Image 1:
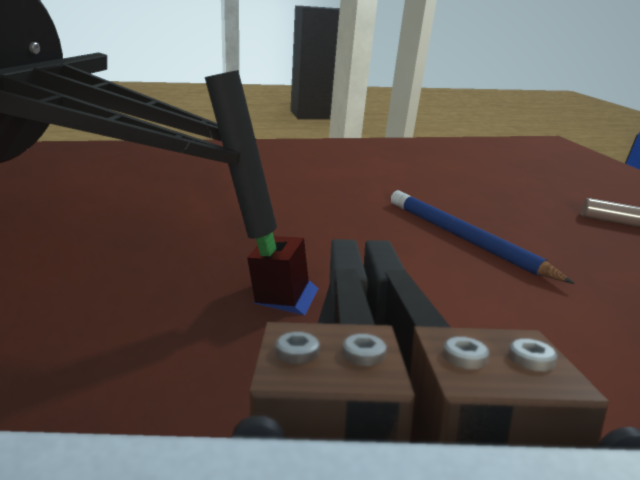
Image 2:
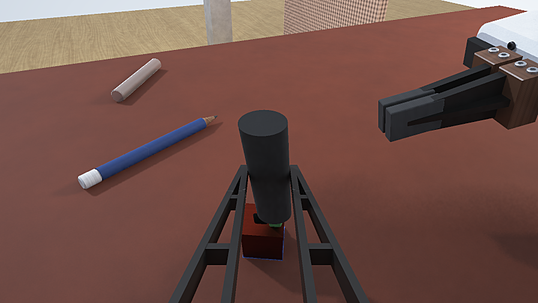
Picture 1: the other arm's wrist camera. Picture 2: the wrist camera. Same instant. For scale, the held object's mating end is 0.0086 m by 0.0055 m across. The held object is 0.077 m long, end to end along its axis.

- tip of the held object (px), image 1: [268, 252]
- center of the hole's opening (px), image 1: [278, 246]
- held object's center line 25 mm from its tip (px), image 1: [254, 200]
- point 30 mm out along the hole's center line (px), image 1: [269, 185]
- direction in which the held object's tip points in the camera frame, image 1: [0.20, 0.92, 0.35]
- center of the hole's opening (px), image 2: [261, 218]
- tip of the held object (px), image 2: [275, 222]
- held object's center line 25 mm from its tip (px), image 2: [272, 198]
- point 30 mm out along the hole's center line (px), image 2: [260, 182]
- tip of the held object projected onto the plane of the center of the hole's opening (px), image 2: [275, 222]
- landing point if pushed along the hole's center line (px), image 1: [268, 253]
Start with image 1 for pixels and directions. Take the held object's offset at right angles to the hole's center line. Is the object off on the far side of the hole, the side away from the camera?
No
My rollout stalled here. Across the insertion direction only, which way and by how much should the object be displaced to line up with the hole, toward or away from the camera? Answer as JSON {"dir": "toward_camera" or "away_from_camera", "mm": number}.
{"dir": "away_from_camera", "mm": 6.2}
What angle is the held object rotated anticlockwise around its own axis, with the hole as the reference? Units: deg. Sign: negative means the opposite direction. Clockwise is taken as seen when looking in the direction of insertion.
0
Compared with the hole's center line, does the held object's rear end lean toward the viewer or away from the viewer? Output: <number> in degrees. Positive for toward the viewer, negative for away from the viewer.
-6
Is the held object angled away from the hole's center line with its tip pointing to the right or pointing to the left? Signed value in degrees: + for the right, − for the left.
+6
